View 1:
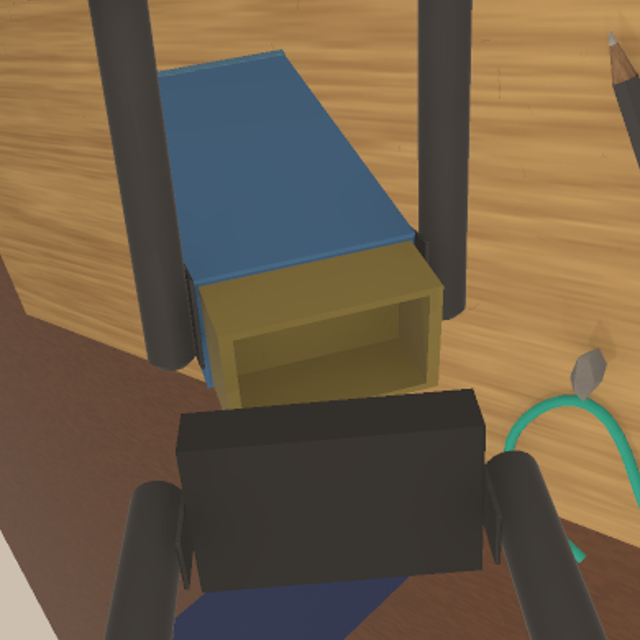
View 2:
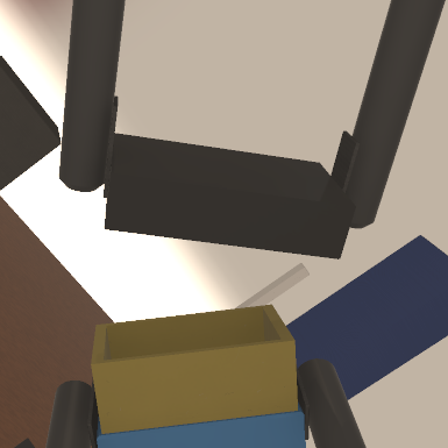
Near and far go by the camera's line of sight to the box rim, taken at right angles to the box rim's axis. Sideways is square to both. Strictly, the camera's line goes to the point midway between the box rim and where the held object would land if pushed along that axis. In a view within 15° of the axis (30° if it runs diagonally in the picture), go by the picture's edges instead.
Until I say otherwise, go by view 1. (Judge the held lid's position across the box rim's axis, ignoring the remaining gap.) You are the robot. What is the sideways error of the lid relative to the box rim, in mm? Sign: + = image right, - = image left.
-9.8 mm
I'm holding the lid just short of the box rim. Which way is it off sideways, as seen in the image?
Left.
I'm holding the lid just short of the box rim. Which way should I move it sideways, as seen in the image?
Right.
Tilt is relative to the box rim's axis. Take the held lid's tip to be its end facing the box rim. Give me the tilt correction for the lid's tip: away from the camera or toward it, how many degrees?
Toward the camera, 14°
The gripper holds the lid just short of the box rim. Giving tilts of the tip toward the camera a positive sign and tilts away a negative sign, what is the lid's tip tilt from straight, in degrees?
-14°
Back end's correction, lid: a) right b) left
a
